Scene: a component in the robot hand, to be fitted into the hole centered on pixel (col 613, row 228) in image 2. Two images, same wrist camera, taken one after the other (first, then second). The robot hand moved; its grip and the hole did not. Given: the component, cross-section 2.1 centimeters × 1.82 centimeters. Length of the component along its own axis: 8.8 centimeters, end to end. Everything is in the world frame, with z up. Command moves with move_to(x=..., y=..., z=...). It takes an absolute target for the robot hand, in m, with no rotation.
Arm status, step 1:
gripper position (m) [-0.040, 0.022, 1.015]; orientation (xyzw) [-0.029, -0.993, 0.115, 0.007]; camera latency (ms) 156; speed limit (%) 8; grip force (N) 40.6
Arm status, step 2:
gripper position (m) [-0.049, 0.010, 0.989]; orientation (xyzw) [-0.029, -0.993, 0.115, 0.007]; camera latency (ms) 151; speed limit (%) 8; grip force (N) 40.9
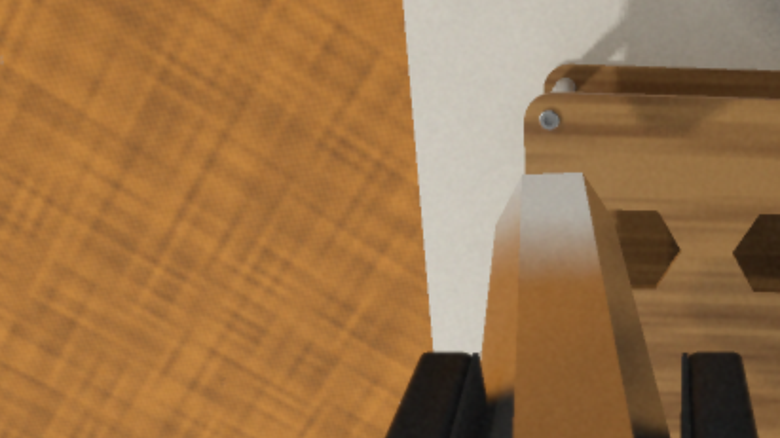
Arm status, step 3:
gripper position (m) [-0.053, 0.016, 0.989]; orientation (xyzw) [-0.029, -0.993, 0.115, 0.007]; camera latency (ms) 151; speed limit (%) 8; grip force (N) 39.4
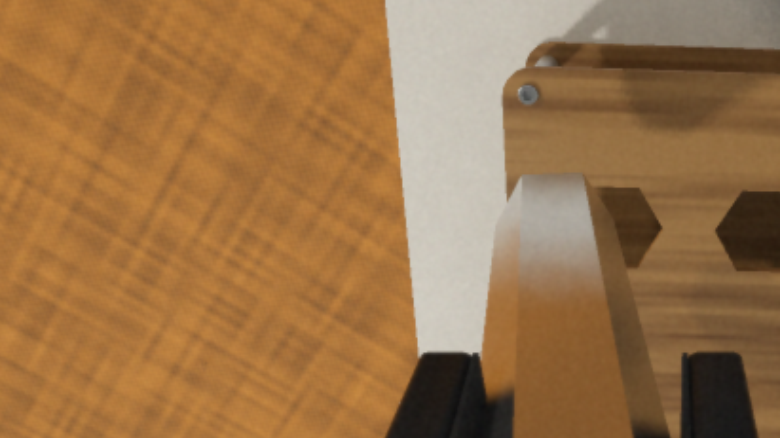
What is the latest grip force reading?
39.4 N
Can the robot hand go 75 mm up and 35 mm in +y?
move_to(x=-0.053, y=0.051, z=1.064)
